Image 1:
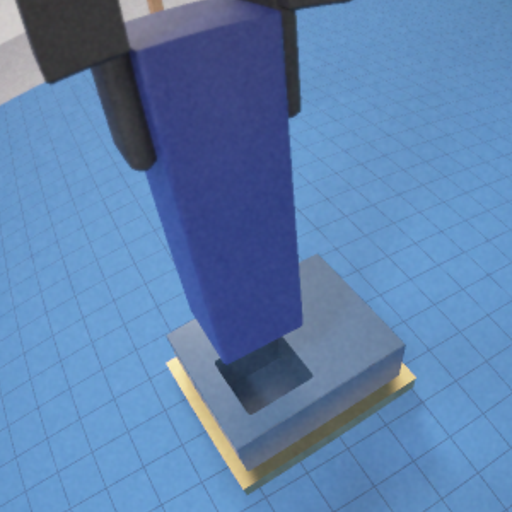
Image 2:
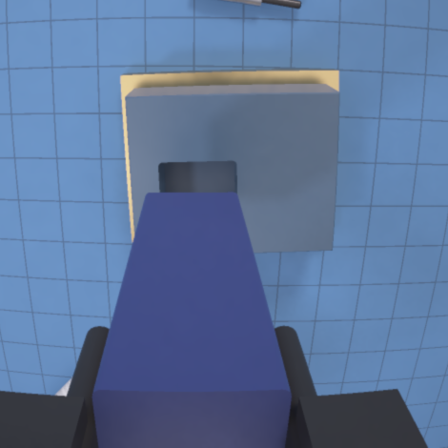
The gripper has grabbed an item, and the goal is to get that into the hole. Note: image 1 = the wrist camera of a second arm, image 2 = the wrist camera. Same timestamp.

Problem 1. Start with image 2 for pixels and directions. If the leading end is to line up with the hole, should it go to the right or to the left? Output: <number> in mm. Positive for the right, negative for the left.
+1.5
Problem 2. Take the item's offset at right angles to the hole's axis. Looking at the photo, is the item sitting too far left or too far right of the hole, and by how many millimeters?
Too far left, 1.5 mm
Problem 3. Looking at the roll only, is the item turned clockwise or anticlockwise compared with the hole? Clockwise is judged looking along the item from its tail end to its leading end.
Clockwise
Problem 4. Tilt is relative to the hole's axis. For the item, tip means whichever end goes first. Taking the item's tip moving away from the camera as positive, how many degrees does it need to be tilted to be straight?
-2°
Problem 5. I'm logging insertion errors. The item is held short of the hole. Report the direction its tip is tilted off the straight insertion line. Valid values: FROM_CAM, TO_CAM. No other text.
FROM_CAM
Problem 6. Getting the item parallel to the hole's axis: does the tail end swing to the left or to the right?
Left
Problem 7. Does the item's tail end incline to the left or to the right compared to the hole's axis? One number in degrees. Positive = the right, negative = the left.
+2
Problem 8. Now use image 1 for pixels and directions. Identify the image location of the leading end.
x=244, y=315
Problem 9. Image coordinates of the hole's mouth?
x=262, y=369
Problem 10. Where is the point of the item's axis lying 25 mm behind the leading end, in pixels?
x=234, y=265
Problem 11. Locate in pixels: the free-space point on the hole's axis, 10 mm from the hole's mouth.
x=259, y=356
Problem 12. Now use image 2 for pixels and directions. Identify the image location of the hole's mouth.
x=198, y=198
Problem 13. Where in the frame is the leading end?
x=191, y=235
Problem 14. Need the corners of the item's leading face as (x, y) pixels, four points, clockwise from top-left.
x=145, y=192, x=238, y=192, x=235, y=276, x=147, y=276
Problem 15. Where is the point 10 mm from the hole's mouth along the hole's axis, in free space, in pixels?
x=197, y=207
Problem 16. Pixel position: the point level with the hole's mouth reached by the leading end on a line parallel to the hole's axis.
x=194, y=198
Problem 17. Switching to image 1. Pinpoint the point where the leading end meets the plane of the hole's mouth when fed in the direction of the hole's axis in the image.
x=259, y=370
